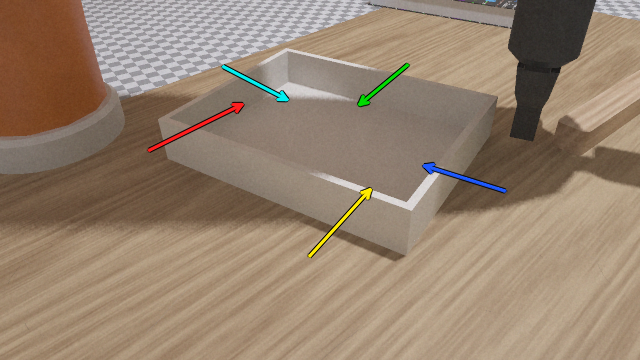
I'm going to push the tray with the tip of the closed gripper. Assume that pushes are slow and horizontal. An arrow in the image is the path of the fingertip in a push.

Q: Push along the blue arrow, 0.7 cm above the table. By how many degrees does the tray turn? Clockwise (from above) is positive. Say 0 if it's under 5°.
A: 0
